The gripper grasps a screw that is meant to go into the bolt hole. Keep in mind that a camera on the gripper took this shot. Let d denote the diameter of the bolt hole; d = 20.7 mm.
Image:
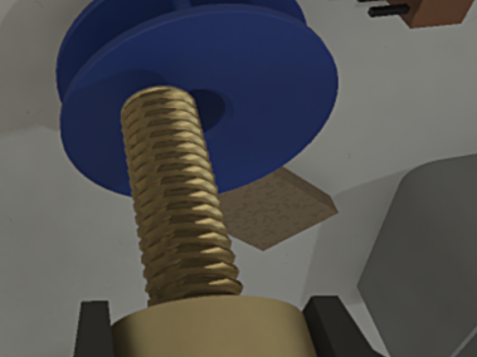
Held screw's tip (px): (156, 108)
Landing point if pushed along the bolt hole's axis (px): (151, 89)
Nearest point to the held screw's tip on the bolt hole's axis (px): (197, 137)
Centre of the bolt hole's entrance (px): (191, 118)
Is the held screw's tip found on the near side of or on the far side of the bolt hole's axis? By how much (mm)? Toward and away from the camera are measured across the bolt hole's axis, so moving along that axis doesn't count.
16.2 mm to the near side
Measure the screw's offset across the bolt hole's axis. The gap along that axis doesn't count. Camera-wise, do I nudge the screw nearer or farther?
farther
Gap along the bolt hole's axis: 7.4 mm
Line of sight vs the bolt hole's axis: 50 deg
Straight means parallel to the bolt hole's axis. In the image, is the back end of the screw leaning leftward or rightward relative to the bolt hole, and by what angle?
Leftward, 3°
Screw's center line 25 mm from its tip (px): (173, 190)
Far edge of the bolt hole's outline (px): (196, 139)
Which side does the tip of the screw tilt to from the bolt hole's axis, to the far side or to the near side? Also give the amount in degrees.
4 deg to the near side
